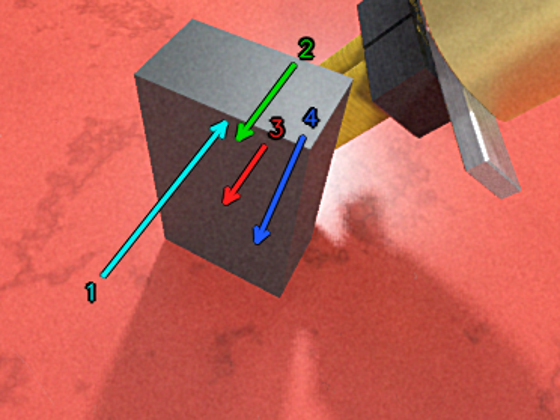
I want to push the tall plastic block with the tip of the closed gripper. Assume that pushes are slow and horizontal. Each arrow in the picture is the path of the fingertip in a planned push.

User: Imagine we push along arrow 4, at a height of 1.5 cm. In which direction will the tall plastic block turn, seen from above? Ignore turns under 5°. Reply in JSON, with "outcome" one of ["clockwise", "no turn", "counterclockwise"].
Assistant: {"outcome": "clockwise"}

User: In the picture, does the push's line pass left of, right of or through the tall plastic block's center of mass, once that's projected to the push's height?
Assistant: Right of it

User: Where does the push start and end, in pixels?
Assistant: From [303, 137] to [257, 241]
